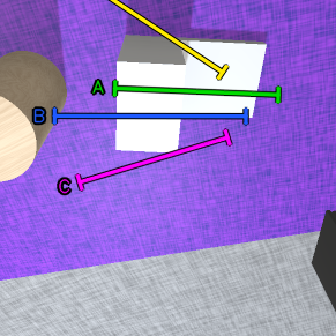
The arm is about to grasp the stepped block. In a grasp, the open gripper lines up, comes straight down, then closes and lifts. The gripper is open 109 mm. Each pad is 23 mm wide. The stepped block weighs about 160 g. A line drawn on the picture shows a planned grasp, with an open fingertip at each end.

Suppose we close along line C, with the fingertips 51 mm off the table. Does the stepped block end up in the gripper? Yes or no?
No
